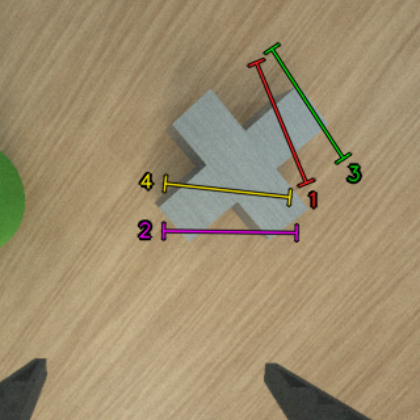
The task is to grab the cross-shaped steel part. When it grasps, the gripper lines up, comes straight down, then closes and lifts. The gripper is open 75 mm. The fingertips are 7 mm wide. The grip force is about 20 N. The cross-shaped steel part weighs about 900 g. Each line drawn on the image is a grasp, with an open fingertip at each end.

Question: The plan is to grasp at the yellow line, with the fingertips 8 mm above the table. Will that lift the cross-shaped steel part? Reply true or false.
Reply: true
